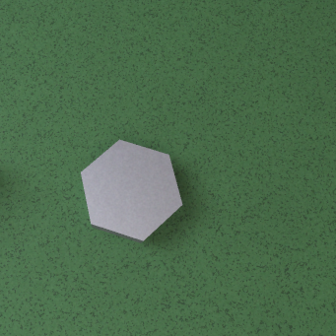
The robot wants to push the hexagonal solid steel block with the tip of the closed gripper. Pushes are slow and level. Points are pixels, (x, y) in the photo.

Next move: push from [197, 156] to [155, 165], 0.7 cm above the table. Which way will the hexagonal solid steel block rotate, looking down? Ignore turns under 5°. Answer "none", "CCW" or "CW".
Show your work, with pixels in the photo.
In the photo, it goes mostly left.
The center of mass is at [130, 191].
The push's line passes above the center of mass.
Pushing left, above the center of mass, turns it counterclockwise.
Answer: CCW
